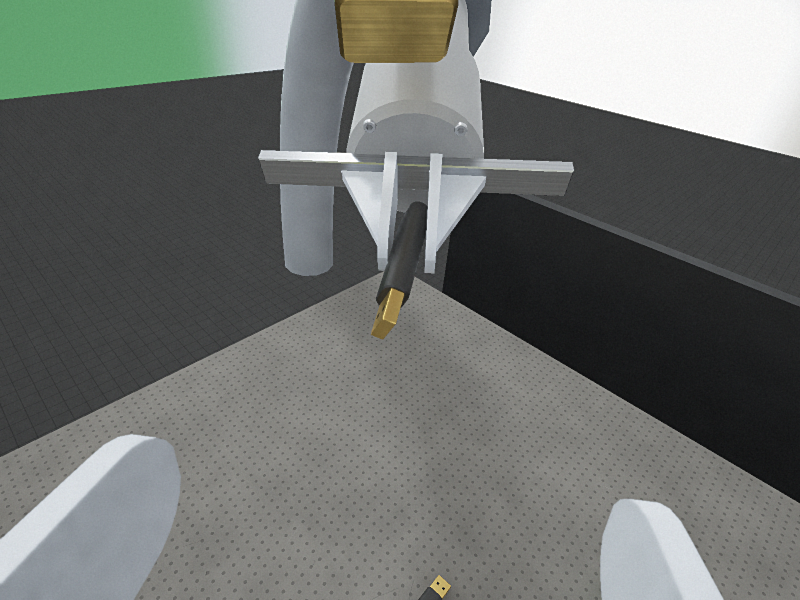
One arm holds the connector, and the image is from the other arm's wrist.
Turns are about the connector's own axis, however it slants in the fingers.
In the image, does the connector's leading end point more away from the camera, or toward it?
Toward
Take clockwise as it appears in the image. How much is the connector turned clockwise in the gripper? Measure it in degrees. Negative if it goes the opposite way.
22
